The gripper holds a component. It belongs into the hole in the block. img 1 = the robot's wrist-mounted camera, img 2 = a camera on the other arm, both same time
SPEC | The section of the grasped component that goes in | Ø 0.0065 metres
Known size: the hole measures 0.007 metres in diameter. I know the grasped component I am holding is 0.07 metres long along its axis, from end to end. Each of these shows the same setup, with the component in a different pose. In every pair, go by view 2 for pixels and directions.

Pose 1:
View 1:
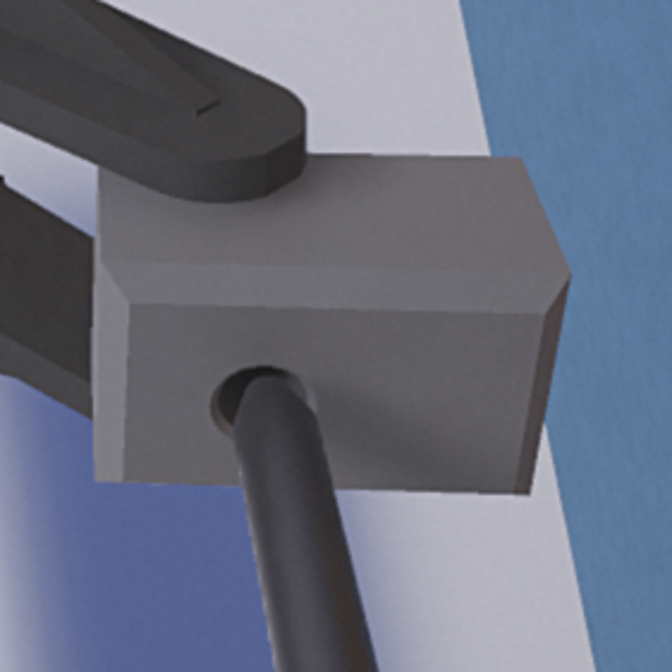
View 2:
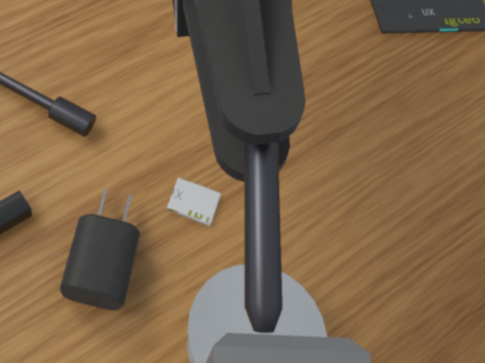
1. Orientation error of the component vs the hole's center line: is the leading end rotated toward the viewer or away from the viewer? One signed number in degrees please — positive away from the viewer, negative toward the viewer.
-2.7

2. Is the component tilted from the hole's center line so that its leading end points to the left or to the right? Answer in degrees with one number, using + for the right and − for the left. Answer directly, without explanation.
-1.0

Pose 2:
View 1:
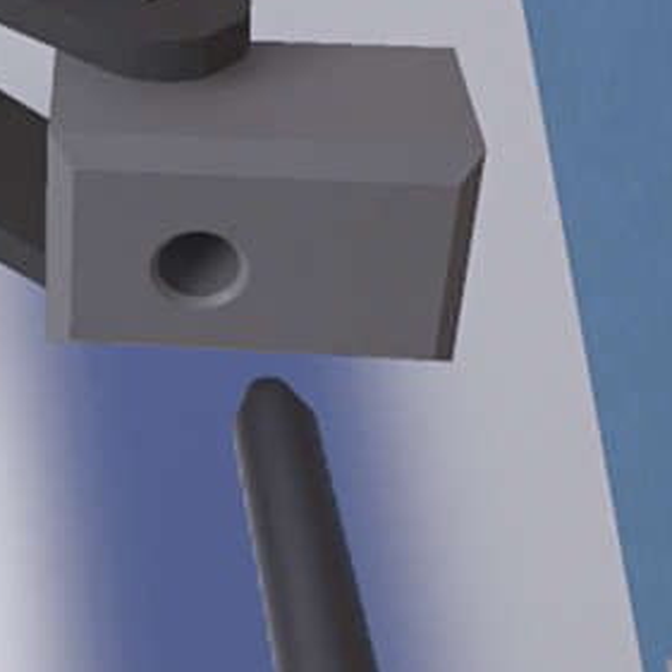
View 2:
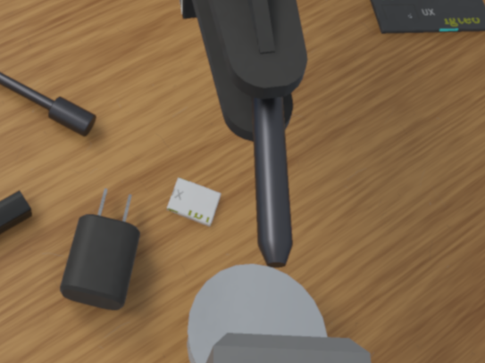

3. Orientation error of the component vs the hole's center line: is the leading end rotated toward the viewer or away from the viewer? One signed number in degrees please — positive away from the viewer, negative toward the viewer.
-4.6

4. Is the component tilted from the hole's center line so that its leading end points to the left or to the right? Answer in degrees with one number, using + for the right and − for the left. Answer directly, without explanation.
0.8
